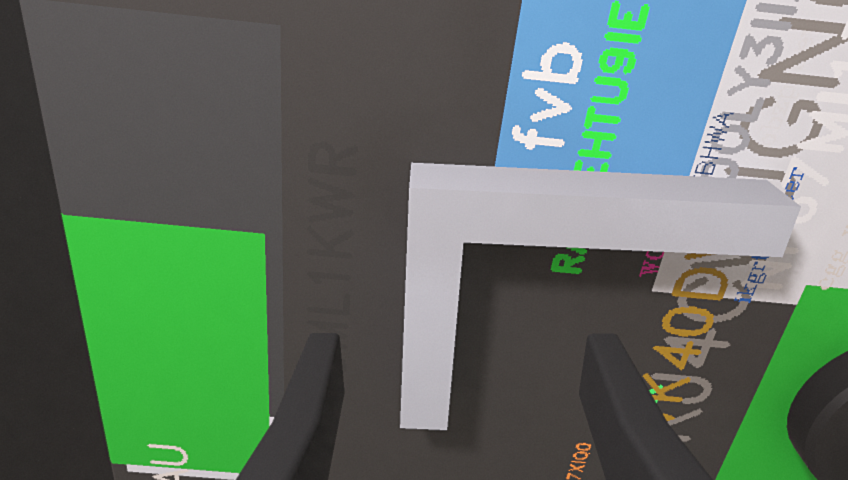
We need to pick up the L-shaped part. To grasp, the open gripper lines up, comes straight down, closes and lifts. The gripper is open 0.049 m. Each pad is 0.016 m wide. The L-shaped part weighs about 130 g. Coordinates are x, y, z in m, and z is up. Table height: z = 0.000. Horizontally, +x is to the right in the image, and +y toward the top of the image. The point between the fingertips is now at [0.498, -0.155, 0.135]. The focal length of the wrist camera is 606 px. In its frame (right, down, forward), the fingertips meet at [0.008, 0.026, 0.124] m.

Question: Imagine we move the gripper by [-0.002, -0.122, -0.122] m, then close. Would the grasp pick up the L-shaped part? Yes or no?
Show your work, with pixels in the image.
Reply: Open fingertips: [387, 400] and [490, 400]
Their height above the table: 0.013 m
Way in: clear.
The fingers overlap it by 0.013 m from their tips.
Width at the pads: 0.021 m
Once gripped, the pads press on it head-on.
Weight: about 130 g
Center of mass: [522, 258], 0.088 m horizontally from the middle of where it's gripped
The pads can hold that.
Answer: Yes
